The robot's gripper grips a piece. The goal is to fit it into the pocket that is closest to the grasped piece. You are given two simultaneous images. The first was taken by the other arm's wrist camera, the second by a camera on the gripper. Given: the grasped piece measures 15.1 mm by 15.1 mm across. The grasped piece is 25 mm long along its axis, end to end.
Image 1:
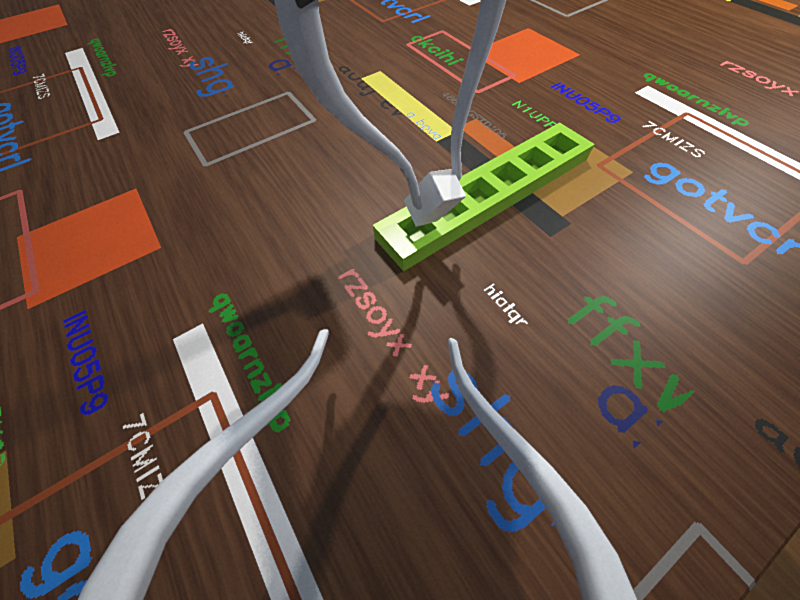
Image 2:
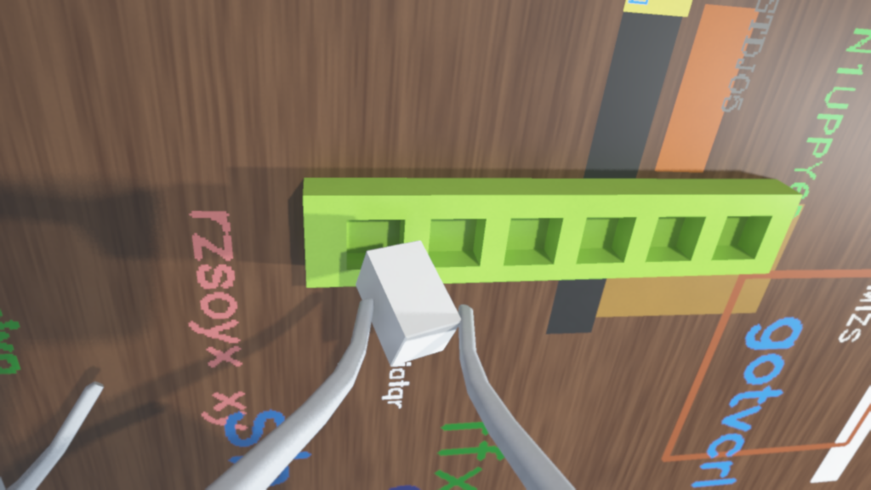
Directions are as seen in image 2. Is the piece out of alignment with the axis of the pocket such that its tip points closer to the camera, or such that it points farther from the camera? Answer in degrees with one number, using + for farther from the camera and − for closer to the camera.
-28.9
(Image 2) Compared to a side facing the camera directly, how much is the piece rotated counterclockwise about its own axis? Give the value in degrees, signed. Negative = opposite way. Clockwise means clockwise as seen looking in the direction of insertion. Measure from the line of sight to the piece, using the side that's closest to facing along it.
-26.3
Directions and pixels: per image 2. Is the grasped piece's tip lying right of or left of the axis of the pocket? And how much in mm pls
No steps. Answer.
2.3 mm right
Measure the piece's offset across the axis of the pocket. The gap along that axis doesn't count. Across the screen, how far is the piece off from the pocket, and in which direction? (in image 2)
2.3 mm to the right
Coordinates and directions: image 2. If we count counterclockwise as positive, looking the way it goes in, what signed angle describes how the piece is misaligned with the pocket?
-5.0°
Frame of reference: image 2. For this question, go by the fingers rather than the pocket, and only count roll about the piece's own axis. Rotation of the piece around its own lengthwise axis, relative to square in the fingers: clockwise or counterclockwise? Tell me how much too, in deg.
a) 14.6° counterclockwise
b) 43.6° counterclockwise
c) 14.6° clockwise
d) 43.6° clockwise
c
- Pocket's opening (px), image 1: (416, 225)
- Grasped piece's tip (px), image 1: (420, 211)
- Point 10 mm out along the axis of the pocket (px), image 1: (417, 212)
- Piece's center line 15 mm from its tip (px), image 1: (436, 195)
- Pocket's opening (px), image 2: (375, 245)
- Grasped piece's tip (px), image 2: (387, 261)
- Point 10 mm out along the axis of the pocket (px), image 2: (378, 264)
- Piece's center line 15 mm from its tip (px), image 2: (409, 309)
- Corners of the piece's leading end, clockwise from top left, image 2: (366, 250), (420, 239), (405, 271), (355, 283)
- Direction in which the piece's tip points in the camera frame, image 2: [-0.41, -0.79, 0.46]
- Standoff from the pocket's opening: 9.2 mm
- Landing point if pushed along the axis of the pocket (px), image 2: (383, 244)
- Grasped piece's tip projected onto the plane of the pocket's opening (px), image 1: (420, 223)
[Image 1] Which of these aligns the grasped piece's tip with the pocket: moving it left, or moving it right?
Left
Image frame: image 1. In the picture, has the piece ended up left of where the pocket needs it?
No
